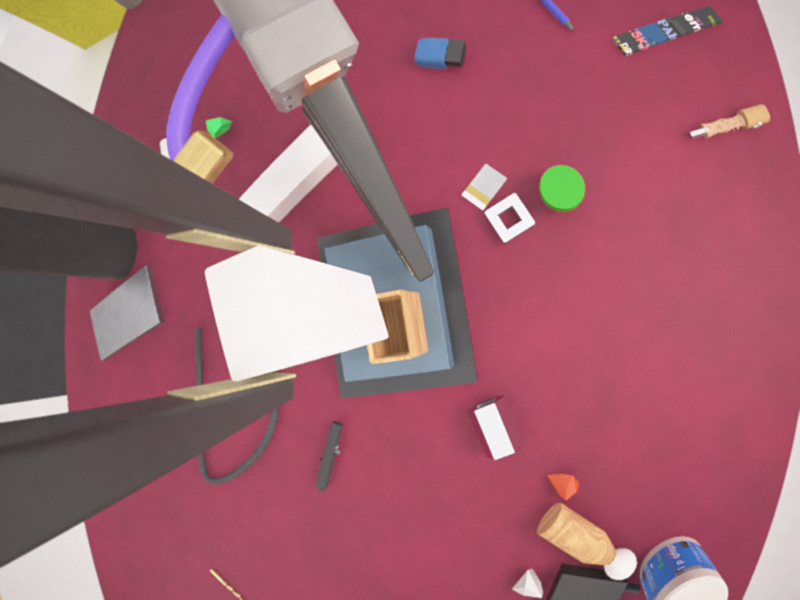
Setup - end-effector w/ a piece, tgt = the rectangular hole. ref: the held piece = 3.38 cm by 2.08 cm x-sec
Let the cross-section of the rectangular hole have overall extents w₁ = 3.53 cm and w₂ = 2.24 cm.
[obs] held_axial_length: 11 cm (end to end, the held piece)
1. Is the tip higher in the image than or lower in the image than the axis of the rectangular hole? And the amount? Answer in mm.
9 mm higher
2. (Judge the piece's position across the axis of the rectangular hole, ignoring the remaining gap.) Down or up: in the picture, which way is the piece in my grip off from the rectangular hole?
up
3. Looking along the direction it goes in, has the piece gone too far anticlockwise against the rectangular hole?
Yes
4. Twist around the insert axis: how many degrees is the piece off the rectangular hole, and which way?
7.9°, counterclockwise
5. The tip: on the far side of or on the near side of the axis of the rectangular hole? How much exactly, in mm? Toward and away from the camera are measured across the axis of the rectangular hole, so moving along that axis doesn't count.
3 mm to the far side
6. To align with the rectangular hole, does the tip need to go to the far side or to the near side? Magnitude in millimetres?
3 mm to the near side
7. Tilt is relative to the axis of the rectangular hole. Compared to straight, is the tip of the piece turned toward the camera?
No
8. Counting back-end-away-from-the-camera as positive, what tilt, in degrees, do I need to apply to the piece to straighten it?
4.8 degrees
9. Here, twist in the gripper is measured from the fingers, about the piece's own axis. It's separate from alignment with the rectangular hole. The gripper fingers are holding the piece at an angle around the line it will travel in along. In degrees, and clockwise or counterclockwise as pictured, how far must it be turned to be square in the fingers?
16.6 degrees, clockwise
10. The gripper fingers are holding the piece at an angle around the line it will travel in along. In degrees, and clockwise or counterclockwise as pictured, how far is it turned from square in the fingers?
16.6 degrees, counterclockwise
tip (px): (360, 312)
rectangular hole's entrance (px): (386, 327)
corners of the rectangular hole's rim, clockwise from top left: (364, 300), (399, 294), (409, 354), (373, 359)
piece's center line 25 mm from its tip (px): (345, 312)
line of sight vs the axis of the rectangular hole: 18.4°
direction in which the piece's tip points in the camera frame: [0.21, 0.02, 0.98]
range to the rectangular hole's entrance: 24.8 cm
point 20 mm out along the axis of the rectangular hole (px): (374, 328)
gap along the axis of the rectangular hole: 31 mm
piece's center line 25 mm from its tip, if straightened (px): (341, 312)
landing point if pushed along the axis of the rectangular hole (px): (380, 312)
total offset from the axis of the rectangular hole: 10 mm
